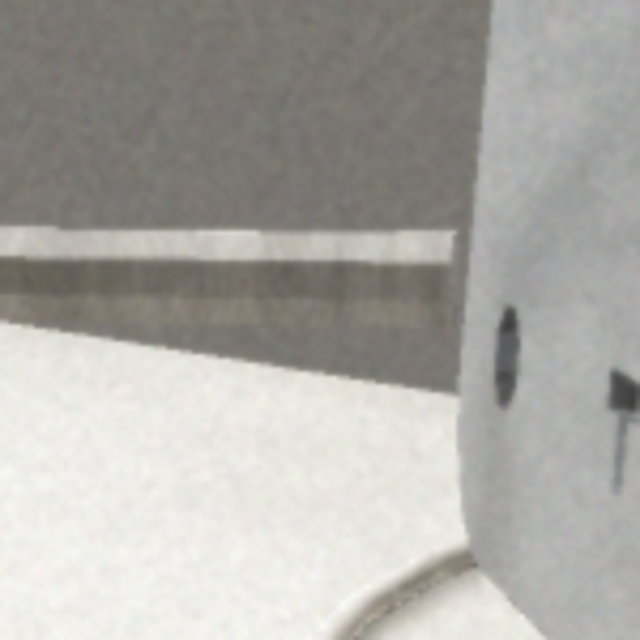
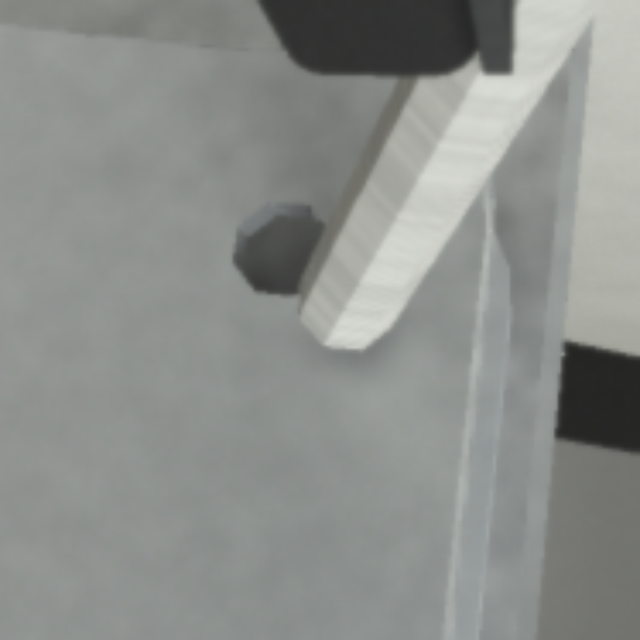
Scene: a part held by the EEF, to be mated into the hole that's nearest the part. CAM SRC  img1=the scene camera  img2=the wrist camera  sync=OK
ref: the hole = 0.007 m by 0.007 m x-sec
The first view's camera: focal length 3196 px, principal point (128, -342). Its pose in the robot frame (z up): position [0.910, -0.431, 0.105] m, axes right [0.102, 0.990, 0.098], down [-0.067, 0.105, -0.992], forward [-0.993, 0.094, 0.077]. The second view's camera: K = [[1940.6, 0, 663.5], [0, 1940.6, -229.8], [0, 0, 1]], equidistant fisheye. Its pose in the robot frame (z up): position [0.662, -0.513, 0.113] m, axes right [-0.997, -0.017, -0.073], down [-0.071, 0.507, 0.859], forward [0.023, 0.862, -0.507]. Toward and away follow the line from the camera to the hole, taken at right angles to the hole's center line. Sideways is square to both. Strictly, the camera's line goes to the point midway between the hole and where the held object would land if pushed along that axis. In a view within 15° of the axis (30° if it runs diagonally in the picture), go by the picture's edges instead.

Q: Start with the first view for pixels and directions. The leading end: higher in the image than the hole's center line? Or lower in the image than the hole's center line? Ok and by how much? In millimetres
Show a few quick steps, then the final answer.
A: Leading end at (454, 280), hole at (507, 357)
Gap along the axis ≈ 2.9 mm
Pushed straight in, it lands at (495, 284)
Its miss has a component of 72.4 px toward the top of the picture
Scale that way ≈ 14.57 px/mm
Offset = 72.4 / 14.57 = 5.0 mm
Answer: 5.0 mm higher

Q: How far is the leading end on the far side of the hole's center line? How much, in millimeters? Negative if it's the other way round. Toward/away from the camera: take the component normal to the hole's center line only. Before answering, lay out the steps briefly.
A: The first view: leading end at (454, 280), hole at (507, 357)
The second view: leading end at (345, 303), hole at (281, 248)
Let g be the gap along the axis, d the offset away from the first view's camera, and s the offset downward in the first view
s ≈ -5.0 mm
In the first view it looks 4.0 mm out along the axis: 0.97 g + 0.23 d = 4.0
In the second view it looks 1.9 mm across the axis (right is positive): 0.86 d + 0.51 s = 1.9
Solving: g = 2.9 mm, d = 5.2 mm
Answer: 5.2

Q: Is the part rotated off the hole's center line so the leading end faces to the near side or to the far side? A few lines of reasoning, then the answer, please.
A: If it were straight, the part would be seen about 78° from end-on
It's seen about 96° from end-on
Its back end leans 96 - 78 = 18° to the far side, so its leading end points to the near side
Answer: Near side

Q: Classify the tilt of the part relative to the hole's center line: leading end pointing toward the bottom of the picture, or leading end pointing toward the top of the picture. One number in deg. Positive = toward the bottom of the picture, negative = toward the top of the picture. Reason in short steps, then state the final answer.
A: Leading end at (454, 280)
30 mm back along its center line: (41, 274)
If it were straight, that would be at (34, 243)
The difference has a component of 30.0 px toward the bottom of the picture
At about 14.28 px/mm, that's 30.0 / 14.28 = 2.1 mm
Its back end leans asin(2.1 / 30) = 4° that way, so its leading end points toward the top of the picture
Answer: -4
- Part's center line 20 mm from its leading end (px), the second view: (403, 200)
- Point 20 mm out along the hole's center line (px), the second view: (229, 157)
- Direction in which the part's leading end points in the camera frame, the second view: [-0.32, 0.55, 0.77]
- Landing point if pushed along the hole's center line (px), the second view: (350, 314)

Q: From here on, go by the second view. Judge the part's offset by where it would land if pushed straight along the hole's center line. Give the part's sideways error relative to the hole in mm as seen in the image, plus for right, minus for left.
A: +2.0 mm

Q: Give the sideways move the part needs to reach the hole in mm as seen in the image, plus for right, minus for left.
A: -2.0 mm
